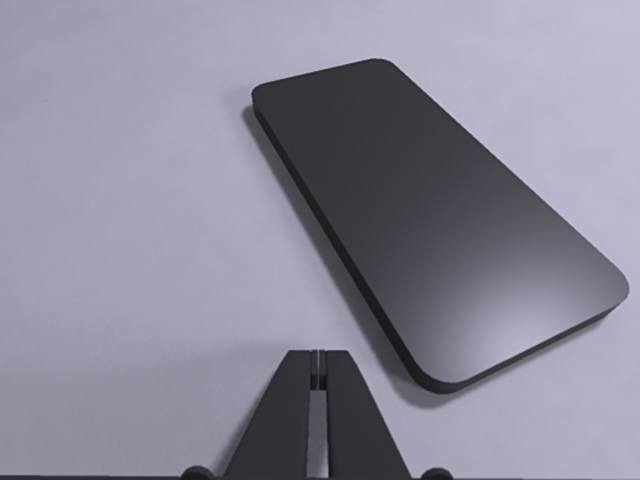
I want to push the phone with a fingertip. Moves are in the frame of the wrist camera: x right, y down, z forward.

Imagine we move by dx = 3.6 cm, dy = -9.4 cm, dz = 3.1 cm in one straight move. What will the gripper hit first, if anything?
Nothing

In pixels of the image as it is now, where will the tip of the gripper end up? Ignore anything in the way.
(415, 78)

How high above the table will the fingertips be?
4.0 cm
